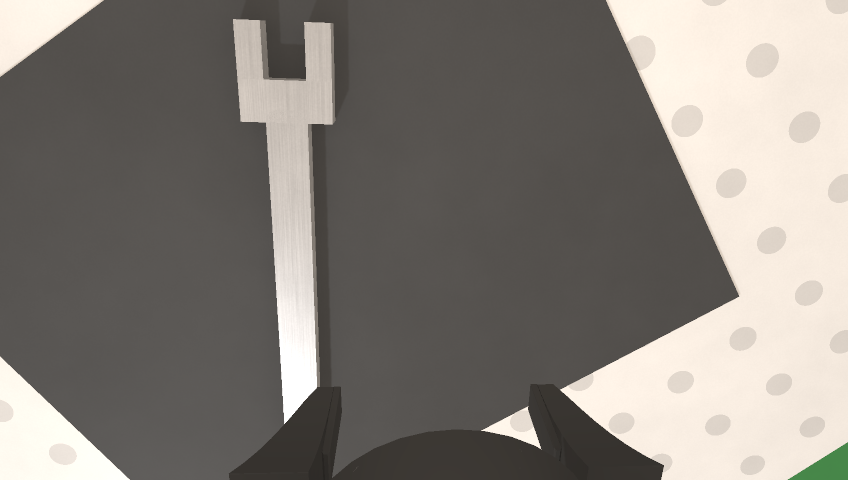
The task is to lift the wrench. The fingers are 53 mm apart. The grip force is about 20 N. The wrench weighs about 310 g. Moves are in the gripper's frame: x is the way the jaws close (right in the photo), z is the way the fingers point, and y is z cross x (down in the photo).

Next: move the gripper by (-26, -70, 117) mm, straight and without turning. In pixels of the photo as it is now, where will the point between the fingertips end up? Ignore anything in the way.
(361, 97)

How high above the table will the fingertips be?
-3 mm

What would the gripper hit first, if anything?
The wrench
